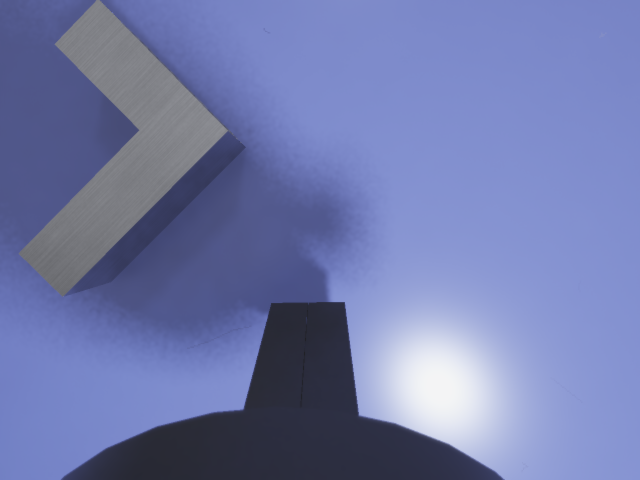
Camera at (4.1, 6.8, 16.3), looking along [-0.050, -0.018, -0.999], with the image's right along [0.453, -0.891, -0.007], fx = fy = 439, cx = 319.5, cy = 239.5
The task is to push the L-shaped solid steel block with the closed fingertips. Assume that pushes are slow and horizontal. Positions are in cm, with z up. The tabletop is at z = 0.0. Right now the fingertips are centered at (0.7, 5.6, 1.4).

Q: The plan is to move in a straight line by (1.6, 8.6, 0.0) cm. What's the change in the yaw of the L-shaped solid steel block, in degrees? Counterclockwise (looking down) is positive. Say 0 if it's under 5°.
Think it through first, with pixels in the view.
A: The push goes from (308, 321) to (102, 165).
In the view, it goes mostly left.
The center of mass is at (142, 157).
The push's line passes below the center of mass.
Pushing left, below the center of mass, turns it clockwise.
Answer: -44

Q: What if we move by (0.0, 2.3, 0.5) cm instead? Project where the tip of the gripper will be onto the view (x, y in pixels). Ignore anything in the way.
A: (246, 293)

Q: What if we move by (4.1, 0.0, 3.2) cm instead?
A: (375, 212)

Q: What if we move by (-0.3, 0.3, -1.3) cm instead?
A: (299, 314)

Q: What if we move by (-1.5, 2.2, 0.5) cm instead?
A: (227, 335)

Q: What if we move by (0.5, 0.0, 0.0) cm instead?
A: (314, 308)

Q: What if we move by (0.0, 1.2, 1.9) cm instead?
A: (271, 318)

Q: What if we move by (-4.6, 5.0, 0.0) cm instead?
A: (117, 374)
